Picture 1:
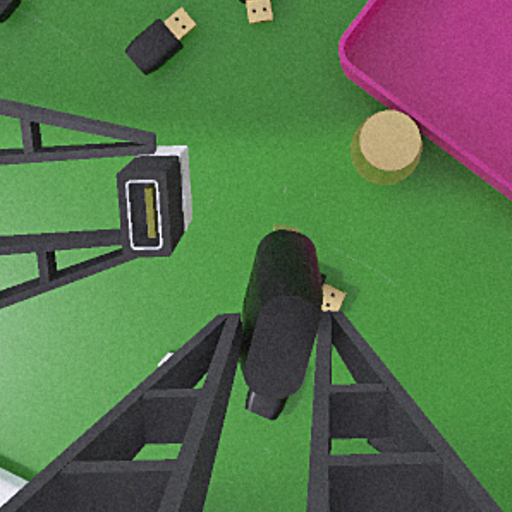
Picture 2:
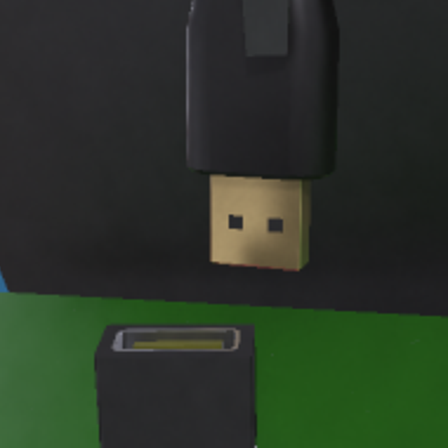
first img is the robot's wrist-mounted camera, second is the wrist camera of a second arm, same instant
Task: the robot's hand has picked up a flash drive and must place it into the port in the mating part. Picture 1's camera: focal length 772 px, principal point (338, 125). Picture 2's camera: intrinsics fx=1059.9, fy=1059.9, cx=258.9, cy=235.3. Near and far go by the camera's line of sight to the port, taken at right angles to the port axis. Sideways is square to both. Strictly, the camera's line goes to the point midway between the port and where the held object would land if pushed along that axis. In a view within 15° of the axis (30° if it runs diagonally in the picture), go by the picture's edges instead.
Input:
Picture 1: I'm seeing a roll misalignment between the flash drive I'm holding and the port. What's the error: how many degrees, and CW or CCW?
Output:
16.4° CW
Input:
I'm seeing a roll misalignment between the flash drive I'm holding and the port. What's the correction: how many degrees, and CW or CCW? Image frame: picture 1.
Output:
16.4° CCW
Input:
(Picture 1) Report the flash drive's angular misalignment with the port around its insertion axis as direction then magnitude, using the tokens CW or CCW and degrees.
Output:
CW 16.4
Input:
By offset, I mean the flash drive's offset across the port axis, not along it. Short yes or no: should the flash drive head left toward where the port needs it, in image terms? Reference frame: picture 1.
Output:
Yes
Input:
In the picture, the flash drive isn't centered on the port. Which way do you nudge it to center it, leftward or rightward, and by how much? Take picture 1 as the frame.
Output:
Leftward, 26 mm
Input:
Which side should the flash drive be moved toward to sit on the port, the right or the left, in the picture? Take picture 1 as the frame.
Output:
left
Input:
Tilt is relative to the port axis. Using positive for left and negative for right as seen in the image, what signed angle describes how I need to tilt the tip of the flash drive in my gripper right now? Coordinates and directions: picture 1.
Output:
-4.6°
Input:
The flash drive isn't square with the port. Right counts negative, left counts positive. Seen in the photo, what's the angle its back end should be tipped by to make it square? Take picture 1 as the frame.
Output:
4.6°
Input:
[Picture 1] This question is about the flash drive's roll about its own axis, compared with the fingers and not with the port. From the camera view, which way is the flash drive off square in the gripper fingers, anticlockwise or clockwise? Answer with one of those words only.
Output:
clockwise
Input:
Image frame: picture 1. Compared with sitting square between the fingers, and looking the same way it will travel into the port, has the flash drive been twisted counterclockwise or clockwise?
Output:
clockwise
